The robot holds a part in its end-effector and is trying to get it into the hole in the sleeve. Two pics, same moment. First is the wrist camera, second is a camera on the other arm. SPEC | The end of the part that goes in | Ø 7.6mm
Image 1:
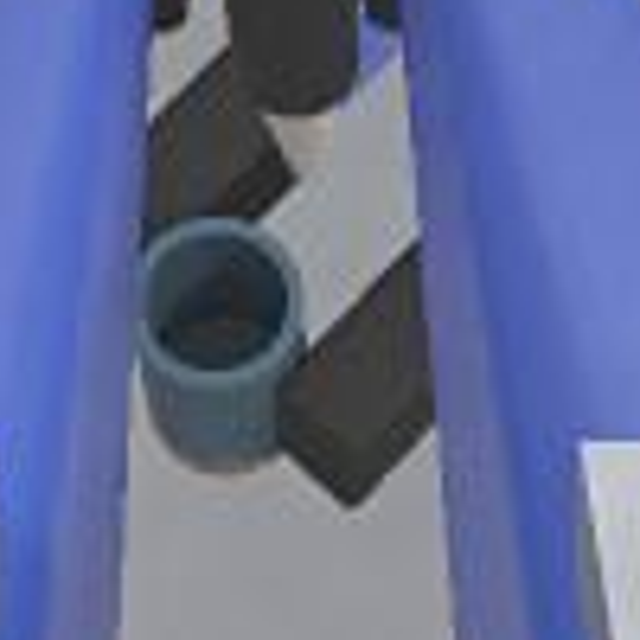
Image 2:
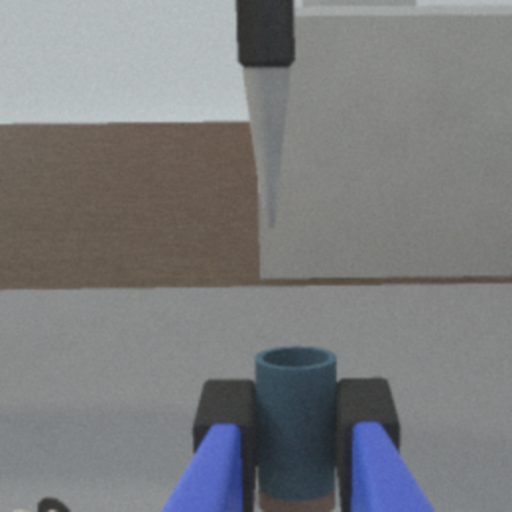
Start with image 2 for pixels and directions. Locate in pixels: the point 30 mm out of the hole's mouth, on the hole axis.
(293, 187)

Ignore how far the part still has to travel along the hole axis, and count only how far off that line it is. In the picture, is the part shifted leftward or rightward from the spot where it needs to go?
It's shifted leftward.

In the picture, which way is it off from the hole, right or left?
left

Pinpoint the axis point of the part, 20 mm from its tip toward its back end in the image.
(267, 99)

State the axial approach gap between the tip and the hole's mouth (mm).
24

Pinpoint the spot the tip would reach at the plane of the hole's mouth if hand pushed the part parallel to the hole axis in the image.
(273, 369)

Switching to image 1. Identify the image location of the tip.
(305, 174)

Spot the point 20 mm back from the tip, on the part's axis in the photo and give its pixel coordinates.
(298, 85)

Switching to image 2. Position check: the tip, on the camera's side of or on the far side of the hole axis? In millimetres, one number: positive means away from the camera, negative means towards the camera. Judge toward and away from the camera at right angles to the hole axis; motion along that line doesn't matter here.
-7

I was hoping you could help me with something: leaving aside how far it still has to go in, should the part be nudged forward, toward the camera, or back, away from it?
back

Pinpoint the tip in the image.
(270, 228)

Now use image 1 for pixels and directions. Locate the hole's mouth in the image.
(215, 301)

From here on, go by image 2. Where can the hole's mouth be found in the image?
(295, 357)

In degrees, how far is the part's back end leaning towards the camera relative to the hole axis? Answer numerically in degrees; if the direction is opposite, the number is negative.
-1.4

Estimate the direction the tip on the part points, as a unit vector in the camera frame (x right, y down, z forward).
[0.02, 0.93, 0.36]

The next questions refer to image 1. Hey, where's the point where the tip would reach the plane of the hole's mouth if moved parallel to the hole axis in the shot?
(308, 271)

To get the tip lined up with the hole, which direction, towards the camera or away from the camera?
Towards

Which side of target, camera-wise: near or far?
Far.
